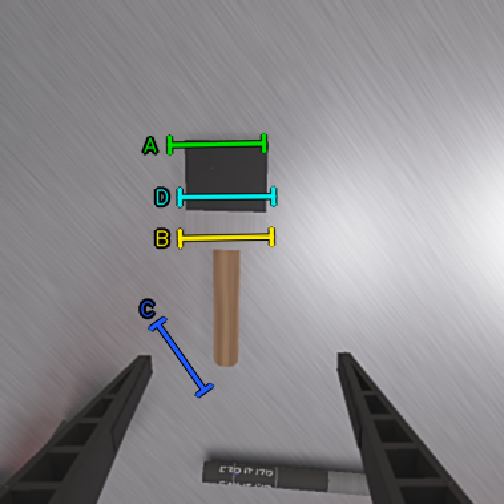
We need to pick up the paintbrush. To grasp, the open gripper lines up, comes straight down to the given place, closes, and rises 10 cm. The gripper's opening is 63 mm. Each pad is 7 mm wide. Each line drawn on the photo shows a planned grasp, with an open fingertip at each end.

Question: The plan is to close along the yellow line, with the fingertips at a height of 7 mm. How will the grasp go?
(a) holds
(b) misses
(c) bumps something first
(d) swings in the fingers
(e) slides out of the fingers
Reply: a
